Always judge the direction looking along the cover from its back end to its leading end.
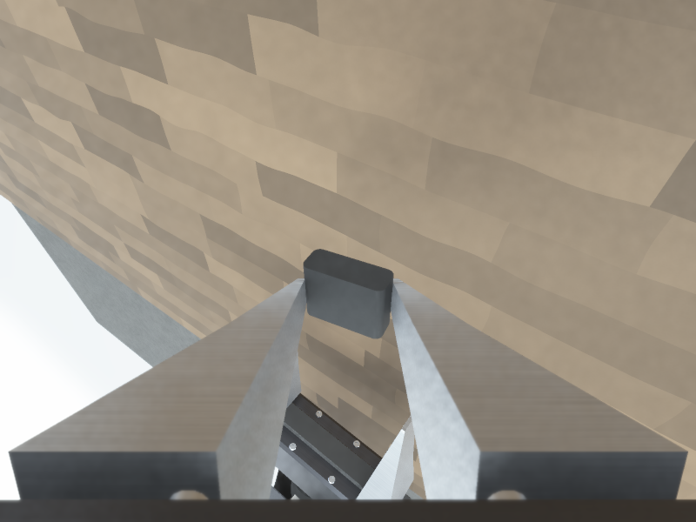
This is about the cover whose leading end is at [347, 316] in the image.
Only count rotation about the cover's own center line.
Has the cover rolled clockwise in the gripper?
Yes
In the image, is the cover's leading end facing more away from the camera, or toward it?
Away
